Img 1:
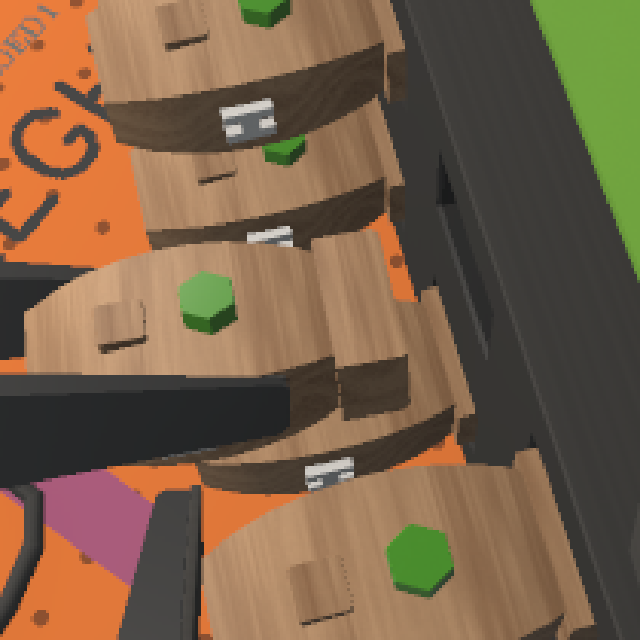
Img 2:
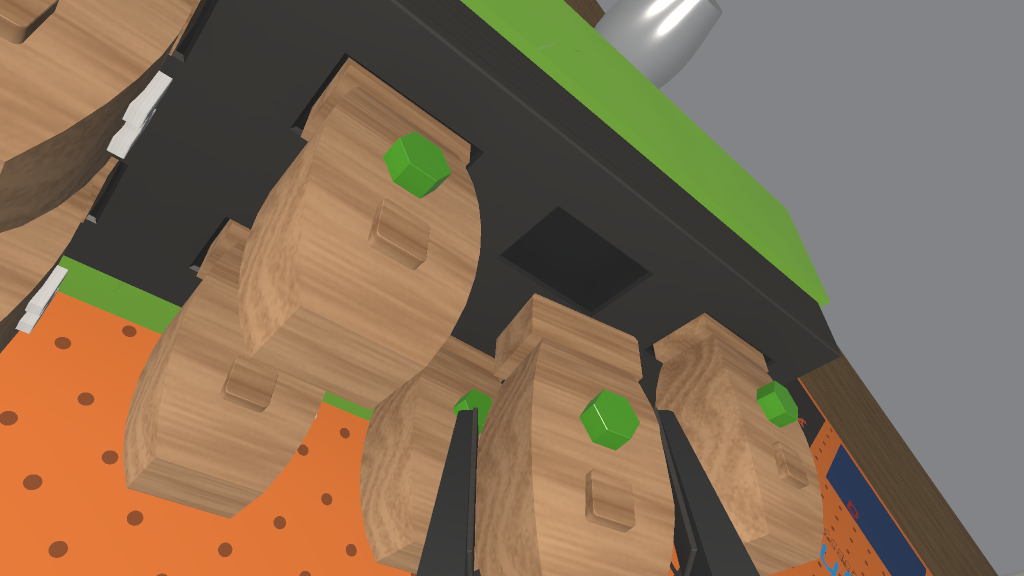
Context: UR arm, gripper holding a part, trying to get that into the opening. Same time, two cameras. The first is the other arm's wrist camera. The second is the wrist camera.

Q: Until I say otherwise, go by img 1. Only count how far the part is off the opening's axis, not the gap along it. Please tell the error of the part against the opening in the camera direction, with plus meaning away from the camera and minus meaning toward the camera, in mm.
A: +6.1 mm
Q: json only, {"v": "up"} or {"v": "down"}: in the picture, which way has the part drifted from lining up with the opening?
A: {"v": "down"}
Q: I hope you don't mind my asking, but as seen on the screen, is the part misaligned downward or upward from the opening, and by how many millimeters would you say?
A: Downward, 7.4 mm
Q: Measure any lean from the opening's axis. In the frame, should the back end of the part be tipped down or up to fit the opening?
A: down
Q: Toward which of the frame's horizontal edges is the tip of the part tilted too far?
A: Toward the bottom edge
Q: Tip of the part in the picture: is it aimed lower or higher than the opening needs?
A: lower
